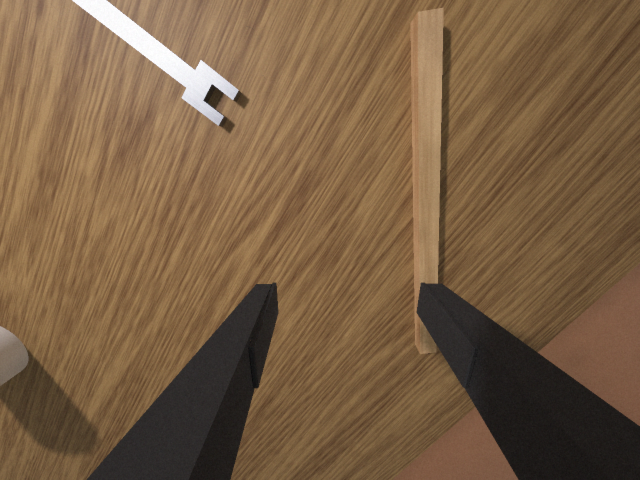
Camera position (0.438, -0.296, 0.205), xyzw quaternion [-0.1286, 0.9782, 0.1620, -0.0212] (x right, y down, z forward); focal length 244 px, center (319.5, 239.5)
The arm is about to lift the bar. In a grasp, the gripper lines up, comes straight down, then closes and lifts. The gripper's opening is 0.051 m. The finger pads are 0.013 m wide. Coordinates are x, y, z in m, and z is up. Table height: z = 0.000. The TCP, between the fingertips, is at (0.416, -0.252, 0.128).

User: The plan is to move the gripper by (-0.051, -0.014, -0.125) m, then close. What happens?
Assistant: A finger hits the bar on the way in.
